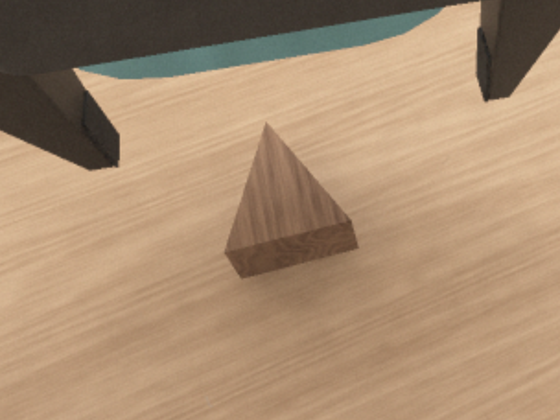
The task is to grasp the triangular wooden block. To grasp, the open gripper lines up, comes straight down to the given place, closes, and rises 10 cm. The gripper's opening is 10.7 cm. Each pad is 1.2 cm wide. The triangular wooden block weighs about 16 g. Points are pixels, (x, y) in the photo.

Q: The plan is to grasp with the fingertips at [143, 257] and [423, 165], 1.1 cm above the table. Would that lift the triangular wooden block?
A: Yes
